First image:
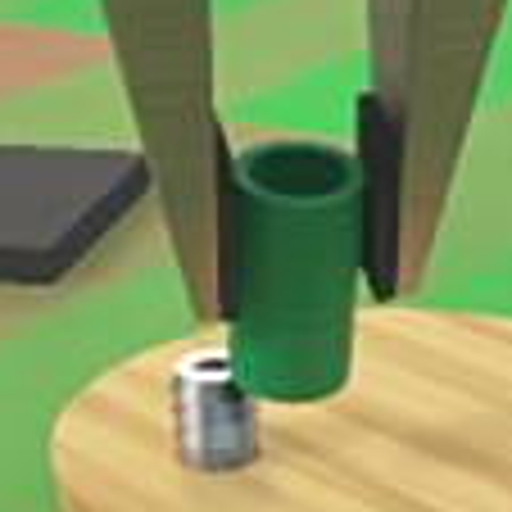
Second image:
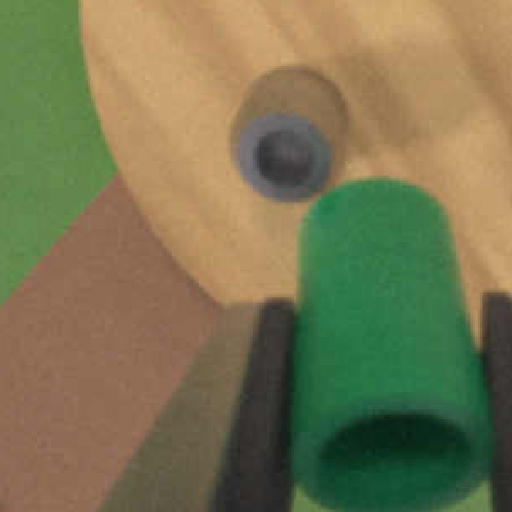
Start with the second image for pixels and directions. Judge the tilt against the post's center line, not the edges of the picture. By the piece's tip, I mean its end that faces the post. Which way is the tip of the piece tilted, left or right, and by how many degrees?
Left, 5 degrees

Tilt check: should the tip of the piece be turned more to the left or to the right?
right

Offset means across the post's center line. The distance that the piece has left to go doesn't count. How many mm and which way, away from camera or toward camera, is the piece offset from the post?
6 mm away from the camera.

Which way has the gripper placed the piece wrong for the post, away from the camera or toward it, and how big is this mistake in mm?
Away from the camera, 6 mm.

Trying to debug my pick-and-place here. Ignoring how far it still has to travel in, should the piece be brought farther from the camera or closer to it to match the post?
Closer

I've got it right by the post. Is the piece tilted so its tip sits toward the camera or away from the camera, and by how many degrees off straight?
Tip toward the camera, 11°

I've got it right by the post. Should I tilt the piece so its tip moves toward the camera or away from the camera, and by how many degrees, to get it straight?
Tip away from the camera, 11°

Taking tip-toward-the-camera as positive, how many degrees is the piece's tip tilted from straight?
11 degrees

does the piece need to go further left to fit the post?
yes

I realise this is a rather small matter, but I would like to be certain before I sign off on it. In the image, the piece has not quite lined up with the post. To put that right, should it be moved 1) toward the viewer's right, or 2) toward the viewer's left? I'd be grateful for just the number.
2
